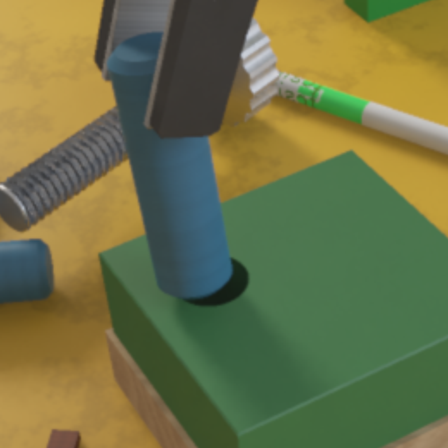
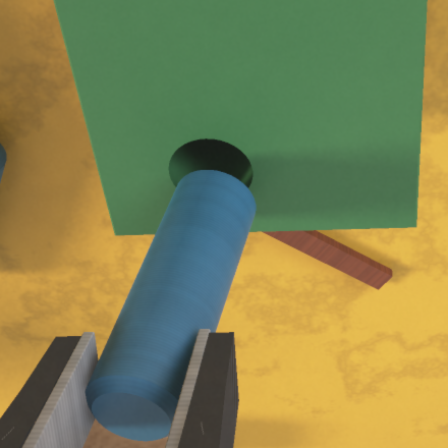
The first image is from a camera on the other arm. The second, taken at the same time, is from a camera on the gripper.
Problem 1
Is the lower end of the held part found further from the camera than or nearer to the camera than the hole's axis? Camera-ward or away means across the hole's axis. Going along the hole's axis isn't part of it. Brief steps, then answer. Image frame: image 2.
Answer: Image 2: tip at (218, 195), hole at (210, 172)
Image 1: tip at (195, 282), hole at (211, 280)
Let g be the gap along the axis, d the offset away from image 2's camera, and s the offset to the right in image 2
s ≈ 2.2 mm
In image 2 it looks 4.8 mm out along the axis: 0.63 g + 0.77 d - 0.01 s = 4.8
In image 1 it looks -0.1 mm out along the axis: 0.74 g - 0.14 d - 0.66 s = -0.1
Solving: g = 2.6 mm, d = 4.1 mm
=> further

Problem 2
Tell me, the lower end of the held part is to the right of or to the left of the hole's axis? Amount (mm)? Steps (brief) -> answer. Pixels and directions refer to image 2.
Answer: Tip at (218, 195), hole at (210, 172)
Gap along the axis ≈ 2.6 mm
Pushed straight in, it lands at (219, 188)
Its miss has a component of 10.4 px to the right
Scale that way ≈ 4.65 px/mm
Offset = 10.4 / 4.65 = 2.2 mm
=> right, 2.2 mm

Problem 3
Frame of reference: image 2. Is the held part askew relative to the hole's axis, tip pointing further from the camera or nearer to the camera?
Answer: nearer

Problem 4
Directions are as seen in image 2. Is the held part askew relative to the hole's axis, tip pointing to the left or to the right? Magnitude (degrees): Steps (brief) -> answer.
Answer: Tip at (218, 195)
50 mm back along its center line: (146, 379)
If it were straight, that would be at (192, 380)
The difference has a component of 46.4 px to the left
At about 5.79 px/mm, that's 46.4 / 5.79 = 8.0 mm
Its rear end leans asin(8.0 / 50) = 9° that way, so its tip points to the right
=> right, 9°
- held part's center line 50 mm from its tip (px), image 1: (155, 83)
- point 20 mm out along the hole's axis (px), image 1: (204, 213)
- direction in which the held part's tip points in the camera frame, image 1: [0.16, 0.75, 0.64]
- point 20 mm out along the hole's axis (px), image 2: (201, 235)
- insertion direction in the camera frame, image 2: [-0.03, -0.66, 0.75]
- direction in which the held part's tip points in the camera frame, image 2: [0.14, -0.66, 0.74]
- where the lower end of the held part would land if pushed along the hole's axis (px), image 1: (196, 290)

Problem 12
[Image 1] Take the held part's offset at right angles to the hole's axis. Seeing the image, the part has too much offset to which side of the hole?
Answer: The left

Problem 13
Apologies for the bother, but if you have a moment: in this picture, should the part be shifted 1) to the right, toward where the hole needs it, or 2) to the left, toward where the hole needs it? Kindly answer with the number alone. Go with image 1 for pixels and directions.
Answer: 1
